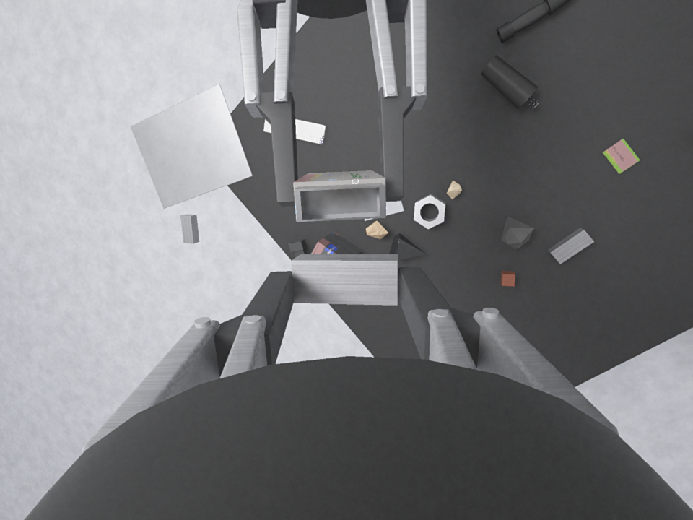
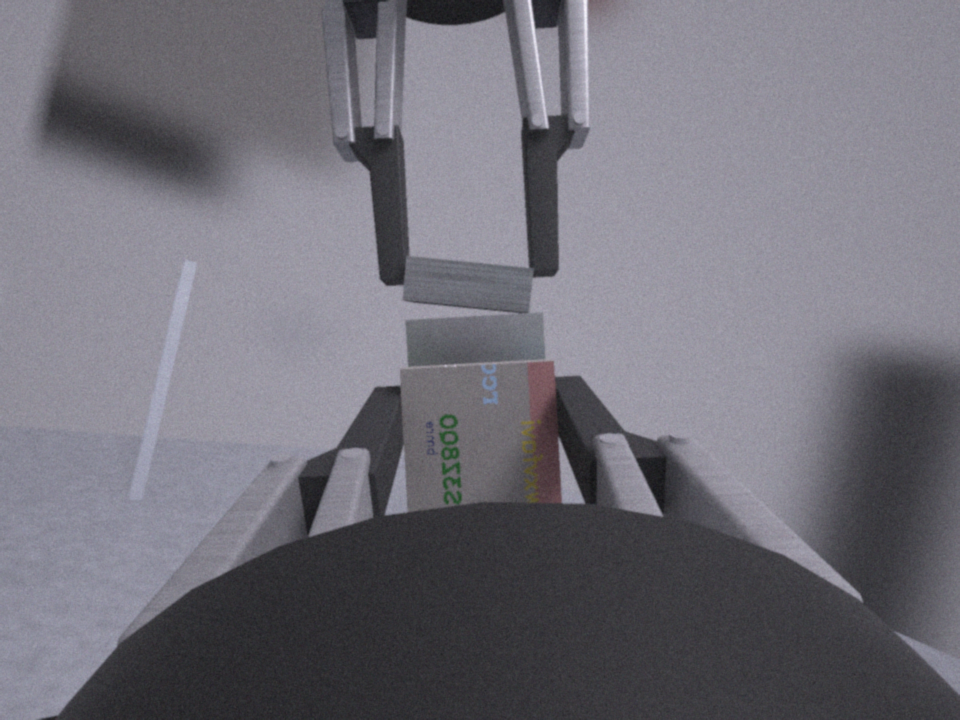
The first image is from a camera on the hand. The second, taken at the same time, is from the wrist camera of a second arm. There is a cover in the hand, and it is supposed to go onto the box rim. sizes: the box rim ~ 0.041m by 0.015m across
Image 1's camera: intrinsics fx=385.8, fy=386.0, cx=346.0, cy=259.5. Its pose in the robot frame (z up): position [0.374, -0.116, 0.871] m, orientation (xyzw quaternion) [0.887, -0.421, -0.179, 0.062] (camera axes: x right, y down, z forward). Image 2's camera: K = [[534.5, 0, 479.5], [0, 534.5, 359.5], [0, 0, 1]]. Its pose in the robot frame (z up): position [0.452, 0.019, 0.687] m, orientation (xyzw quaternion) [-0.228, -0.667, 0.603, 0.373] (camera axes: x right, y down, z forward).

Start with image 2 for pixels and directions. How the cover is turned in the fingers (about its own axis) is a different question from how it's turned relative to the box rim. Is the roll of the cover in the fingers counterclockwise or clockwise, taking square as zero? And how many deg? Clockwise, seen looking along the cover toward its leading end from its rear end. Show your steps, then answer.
Across its leading end, its midline runs from [406, 301] to [527, 313]
Square in the fingers, that would run from [406, 301] to [527, 313]
So it's rolled about 0°
Final answer: 0°
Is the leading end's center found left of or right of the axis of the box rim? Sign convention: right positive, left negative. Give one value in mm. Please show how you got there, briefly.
Leading end at [466, 307], box rim at [474, 318]
Gap along the axis ≈ 7.1 mm
Pushed straight on, it lands at [467, 326]
Its miss has a component of 7.0 px left
Scale that way ≈ 2.93 px/mm
Offset = 7.0 / 2.93 = 2.4 mm
Final answer: -2.4
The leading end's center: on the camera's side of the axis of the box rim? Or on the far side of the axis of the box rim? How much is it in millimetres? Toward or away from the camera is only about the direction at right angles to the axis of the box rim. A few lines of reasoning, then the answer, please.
Leading end at [466, 307], box rim at [474, 318]
Gap along the axis ≈ 7.1 mm
Pushed straight on, it lands at [467, 326]
Its miss has a component of 7.7 px away from the camera
Scale that way ≈ 0.24 px/mm
Offset = 7.7 / 0.24 = 32.1 mm
Final answer: far side, 32.1 mm
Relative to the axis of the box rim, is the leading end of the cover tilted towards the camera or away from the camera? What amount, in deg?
away, 5°
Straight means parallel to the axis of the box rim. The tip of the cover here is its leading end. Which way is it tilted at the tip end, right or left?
left
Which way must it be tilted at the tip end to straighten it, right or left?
right
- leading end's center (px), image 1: [349, 274]
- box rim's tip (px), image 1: [340, 203]
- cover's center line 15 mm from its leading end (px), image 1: [344, 282]
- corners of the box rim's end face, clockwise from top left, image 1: [294, 189], [384, 185], [385, 217], [297, 221]
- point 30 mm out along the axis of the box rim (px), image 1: [340, 213]
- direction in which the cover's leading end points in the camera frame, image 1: [0.15, -0.19, 0.97]
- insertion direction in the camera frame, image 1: [-0.01, -0.27, 0.96]
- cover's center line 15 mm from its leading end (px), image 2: [470, 267]
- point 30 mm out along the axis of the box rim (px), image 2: [468, 222]
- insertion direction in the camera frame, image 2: [0.06, 1.00, -0.01]
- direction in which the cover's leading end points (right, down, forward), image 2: [-0.10, 0.99, 0.07]
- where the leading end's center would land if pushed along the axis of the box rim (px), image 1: [348, 269]
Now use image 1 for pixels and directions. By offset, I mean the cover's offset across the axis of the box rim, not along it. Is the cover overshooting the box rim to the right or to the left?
right
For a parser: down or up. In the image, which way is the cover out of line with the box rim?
down
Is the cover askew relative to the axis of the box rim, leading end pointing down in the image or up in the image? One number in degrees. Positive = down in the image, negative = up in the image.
4
